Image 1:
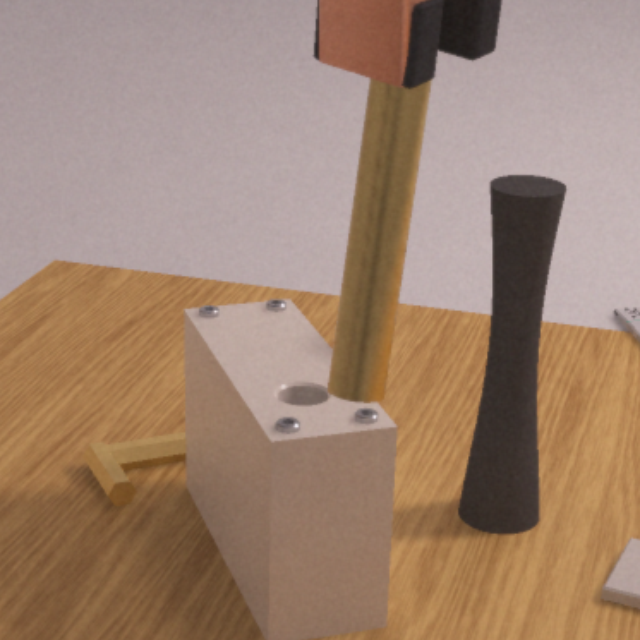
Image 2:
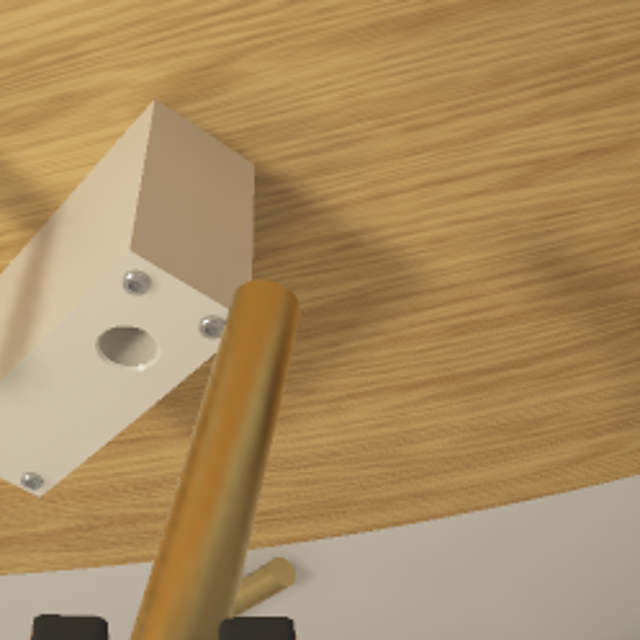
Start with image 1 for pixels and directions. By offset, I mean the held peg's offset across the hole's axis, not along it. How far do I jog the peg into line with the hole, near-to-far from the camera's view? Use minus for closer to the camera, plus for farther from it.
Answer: +40.2 mm
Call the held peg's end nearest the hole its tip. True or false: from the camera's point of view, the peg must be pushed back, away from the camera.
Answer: True
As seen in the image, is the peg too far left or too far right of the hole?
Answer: Too far right
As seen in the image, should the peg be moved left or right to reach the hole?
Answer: Left
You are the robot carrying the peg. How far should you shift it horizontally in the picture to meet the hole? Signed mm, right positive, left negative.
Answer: -11.6 mm
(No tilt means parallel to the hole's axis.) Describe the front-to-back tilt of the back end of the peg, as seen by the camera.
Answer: Leaning away from the camera
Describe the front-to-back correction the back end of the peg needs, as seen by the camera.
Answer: Leaning toward the camera
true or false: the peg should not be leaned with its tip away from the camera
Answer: false
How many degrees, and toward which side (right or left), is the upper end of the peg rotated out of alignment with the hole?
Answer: 5.8° to the right
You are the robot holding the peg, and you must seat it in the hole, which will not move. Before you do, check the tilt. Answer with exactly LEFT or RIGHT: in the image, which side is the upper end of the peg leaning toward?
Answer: RIGHT
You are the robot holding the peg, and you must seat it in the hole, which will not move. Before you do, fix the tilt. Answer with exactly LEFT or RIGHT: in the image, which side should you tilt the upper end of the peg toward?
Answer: LEFT
